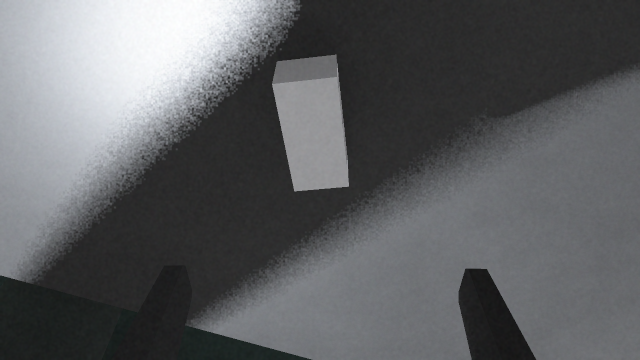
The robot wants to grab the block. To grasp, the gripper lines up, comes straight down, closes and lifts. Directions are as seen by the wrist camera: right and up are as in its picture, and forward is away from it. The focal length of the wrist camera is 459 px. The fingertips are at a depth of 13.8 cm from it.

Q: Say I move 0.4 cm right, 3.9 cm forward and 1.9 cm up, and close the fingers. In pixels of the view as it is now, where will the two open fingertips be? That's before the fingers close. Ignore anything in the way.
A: [227, 207] and [440, 209]

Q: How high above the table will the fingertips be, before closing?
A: 2.6 cm

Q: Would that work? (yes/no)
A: no

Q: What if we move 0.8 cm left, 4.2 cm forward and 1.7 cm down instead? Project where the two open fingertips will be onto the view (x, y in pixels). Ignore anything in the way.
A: [199, 298] and [408, 300]

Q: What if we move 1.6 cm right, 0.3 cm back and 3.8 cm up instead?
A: [240, 151] and [520, 153]
